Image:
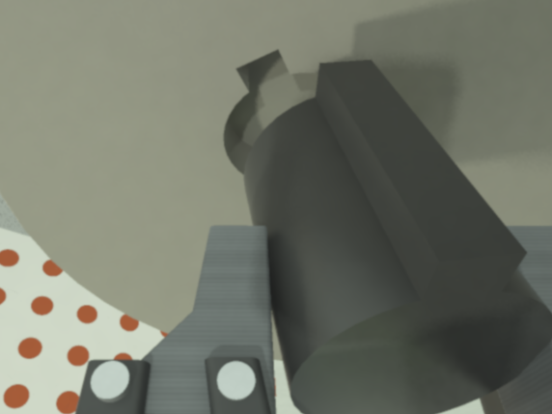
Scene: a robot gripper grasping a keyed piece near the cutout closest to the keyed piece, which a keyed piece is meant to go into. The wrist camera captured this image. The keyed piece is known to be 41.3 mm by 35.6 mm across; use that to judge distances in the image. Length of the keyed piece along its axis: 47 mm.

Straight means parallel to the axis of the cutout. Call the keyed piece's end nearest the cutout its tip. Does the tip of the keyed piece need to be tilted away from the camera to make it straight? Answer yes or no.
no
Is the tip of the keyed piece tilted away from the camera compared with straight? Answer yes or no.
yes
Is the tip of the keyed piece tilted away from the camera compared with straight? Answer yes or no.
yes
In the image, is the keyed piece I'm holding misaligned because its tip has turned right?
No
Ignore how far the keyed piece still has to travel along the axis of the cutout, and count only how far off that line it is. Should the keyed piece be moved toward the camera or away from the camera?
away from the camera
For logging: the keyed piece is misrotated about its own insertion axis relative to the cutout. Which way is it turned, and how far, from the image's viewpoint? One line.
clockwise 27 degrees
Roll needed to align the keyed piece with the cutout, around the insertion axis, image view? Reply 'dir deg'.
ccw 27
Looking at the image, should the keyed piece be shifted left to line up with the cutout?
Yes
